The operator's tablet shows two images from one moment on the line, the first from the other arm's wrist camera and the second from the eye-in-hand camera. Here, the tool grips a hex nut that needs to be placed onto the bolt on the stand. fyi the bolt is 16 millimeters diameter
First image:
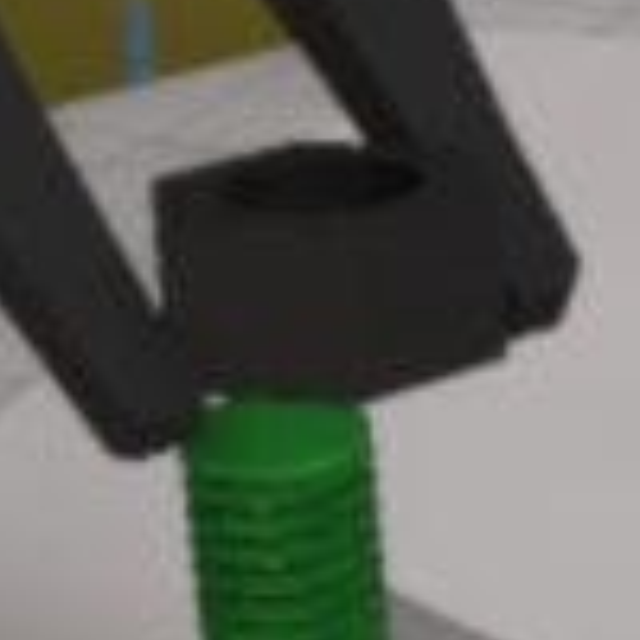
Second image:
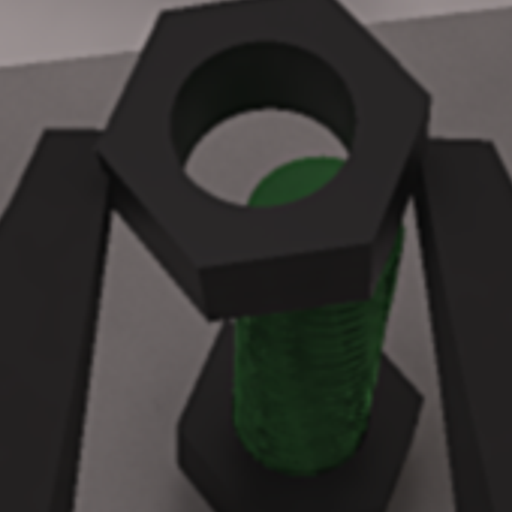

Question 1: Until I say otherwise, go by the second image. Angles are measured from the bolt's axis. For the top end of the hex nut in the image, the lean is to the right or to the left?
left
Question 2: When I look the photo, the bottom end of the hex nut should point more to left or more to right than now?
left
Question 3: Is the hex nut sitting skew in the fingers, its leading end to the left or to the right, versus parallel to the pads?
Right
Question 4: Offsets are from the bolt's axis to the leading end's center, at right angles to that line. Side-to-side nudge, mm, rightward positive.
5.5 mm
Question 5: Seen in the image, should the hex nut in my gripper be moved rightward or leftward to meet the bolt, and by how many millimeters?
Rightward, 5.5 mm
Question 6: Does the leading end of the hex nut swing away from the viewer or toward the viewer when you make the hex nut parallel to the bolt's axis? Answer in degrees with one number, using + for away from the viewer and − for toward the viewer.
-5
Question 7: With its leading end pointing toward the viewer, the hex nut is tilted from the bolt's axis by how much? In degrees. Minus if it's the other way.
-5
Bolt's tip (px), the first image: (274, 427)
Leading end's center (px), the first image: (332, 350)
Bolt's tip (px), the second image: (323, 221)
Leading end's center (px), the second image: (268, 186)
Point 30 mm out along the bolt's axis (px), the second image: (345, 45)
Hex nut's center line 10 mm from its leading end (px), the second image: (263, 139)
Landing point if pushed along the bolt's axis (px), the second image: (266, 214)
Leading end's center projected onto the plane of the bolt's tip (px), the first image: (338, 410)
